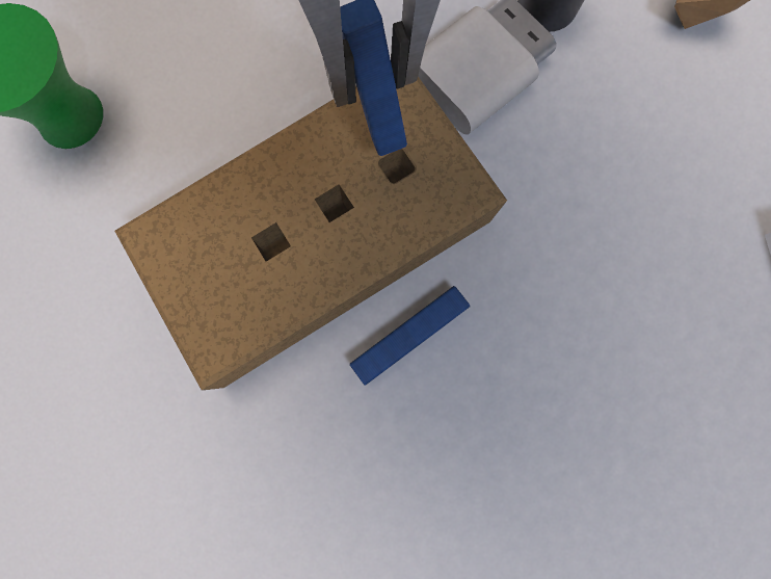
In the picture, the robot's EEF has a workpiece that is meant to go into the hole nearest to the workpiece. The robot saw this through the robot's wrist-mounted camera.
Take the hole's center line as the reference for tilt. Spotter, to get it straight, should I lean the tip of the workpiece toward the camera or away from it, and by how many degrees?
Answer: Away from the camera, 12.9°

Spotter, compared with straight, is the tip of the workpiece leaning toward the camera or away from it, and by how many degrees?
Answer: Toward the camera, 12.9°

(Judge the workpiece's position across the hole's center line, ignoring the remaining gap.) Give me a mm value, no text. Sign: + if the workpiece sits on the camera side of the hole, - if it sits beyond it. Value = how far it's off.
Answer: -1

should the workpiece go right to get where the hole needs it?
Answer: yes

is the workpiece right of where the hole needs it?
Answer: no

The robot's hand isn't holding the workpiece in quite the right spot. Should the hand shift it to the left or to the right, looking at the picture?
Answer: It should shift it to the right.

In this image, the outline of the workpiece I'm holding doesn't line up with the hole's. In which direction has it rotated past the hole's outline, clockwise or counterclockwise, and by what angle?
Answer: Clockwise, 14.1°.

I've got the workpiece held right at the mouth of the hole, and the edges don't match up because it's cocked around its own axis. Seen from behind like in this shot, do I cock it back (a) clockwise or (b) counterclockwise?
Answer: b

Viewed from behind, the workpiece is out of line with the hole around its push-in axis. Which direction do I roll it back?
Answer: Counterclockwise

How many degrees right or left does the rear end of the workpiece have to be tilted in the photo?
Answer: 11.7° right.

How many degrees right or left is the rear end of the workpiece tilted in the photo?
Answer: 11.7° left.

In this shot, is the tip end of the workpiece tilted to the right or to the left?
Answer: It's tilted to the right.
